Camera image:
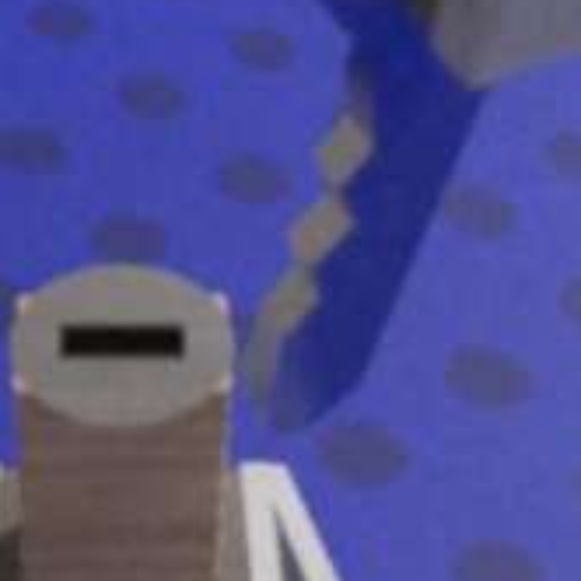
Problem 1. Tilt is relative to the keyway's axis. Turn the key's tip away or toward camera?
away
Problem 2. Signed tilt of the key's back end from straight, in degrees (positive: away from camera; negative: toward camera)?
+3°
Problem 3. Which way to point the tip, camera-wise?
Away from the camera.
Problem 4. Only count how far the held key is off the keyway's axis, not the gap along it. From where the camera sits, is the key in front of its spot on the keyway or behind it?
in front
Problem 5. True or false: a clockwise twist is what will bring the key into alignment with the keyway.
True
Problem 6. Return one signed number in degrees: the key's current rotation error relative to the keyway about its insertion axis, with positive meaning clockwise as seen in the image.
-25
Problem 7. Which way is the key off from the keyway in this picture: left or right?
right
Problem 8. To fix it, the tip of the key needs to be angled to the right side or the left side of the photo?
It needs to be angled to the right side.
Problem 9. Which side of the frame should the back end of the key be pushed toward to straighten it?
Left
